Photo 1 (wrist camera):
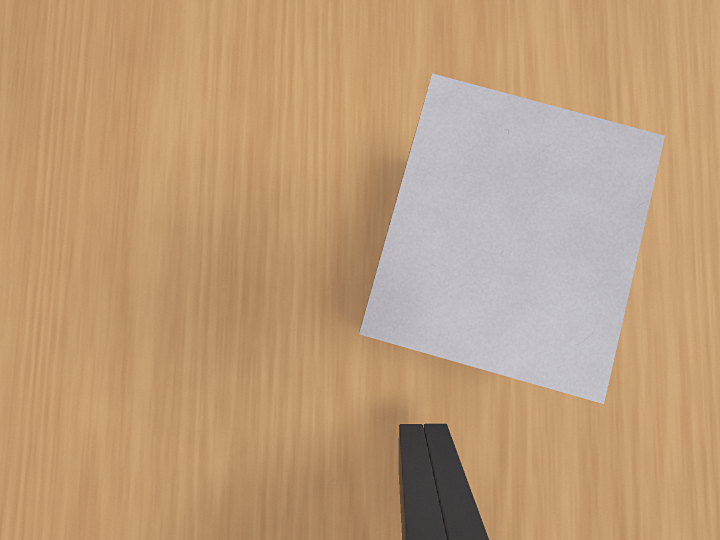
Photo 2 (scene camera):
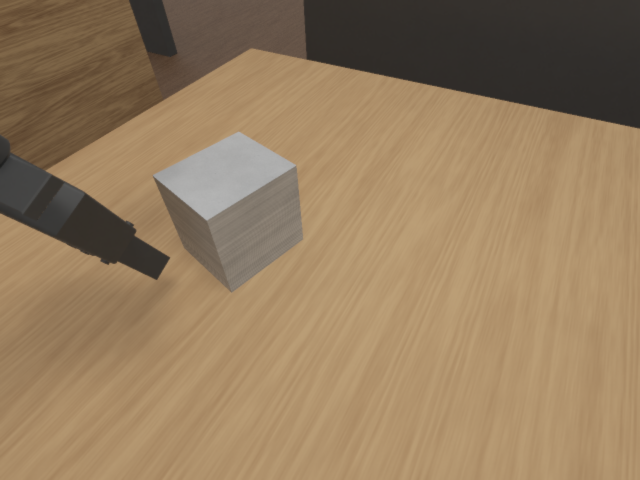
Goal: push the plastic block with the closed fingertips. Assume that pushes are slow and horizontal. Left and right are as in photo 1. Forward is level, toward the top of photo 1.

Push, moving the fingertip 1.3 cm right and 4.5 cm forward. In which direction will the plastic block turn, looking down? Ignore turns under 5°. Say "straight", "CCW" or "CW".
straight

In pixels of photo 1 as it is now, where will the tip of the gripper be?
(460, 310)

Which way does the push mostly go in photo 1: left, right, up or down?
up

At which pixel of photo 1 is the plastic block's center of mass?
(480, 252)

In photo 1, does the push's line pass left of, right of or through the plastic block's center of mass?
Through it
